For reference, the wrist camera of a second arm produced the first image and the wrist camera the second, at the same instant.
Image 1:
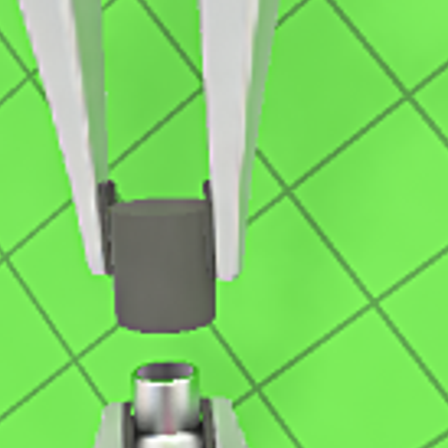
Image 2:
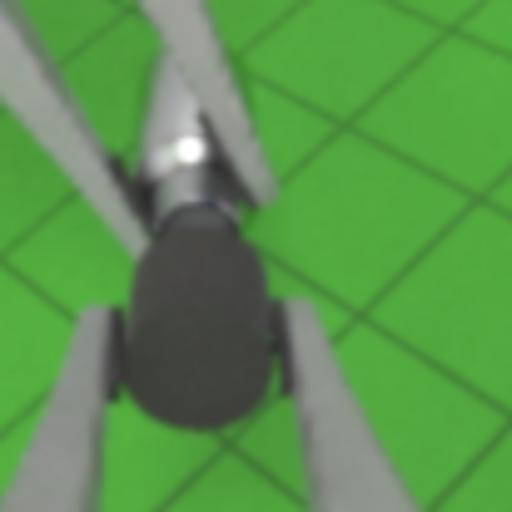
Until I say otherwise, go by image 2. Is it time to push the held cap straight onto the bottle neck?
Not yet. Move the held cap 2.0 mm towards the camera. Then push it straight on.
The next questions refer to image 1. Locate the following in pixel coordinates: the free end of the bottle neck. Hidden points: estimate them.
(165, 371)
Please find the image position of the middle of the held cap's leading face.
(165, 318)
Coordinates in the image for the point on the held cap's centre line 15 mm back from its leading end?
(163, 249)
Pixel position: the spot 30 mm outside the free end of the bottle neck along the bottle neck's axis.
(157, 233)
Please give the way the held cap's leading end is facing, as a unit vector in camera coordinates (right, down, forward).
[0.04, 0.92, 0.39]
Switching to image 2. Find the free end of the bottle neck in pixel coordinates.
(197, 239)
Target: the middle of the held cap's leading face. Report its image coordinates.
(200, 285)
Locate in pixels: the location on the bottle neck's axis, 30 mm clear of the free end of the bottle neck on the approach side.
(199, 341)
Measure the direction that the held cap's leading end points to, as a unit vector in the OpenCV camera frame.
[0.03, -0.50, 0.87]
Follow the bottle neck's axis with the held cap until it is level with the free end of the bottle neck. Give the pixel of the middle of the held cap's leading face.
(199, 249)
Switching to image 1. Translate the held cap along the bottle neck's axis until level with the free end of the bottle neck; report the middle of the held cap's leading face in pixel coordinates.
(168, 368)
